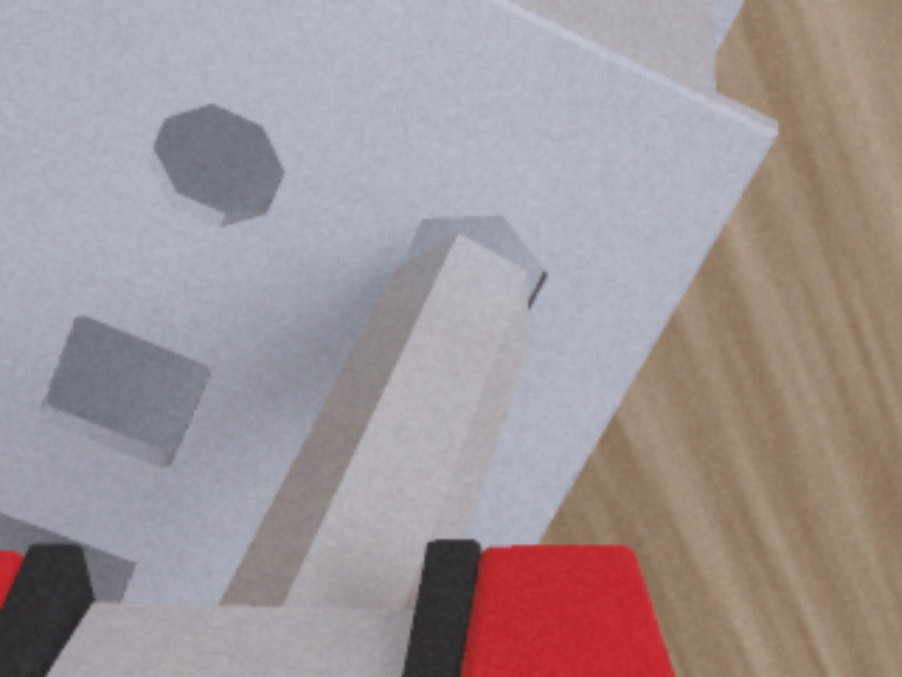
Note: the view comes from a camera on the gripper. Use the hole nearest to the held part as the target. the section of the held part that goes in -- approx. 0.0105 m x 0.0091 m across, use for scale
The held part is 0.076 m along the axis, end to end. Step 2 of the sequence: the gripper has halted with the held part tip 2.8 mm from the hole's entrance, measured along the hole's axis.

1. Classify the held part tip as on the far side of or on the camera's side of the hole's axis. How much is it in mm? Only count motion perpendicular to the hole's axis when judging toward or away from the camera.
far side, 0.6 mm
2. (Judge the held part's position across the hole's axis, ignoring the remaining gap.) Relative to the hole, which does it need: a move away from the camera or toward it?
toward
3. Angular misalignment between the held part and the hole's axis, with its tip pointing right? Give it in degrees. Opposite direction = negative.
6
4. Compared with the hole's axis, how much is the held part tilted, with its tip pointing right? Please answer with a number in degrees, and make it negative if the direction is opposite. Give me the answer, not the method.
6
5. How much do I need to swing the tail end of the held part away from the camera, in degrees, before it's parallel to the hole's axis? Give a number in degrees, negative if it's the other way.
7
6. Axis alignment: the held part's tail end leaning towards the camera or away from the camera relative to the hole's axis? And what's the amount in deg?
towards, 7 deg
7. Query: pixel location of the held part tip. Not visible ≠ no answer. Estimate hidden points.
(463, 305)
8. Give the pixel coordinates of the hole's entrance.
(470, 278)
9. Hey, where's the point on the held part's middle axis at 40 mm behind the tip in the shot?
(339, 596)
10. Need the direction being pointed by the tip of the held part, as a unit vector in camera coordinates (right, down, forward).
[0.06, -0.49, 0.87]
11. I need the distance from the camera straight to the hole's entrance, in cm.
14.1 cm
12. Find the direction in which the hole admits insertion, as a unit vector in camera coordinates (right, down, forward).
[-0.01, -0.61, 0.79]
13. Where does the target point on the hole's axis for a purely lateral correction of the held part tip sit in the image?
(466, 298)
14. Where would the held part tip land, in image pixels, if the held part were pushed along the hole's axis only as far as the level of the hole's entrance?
(466, 285)
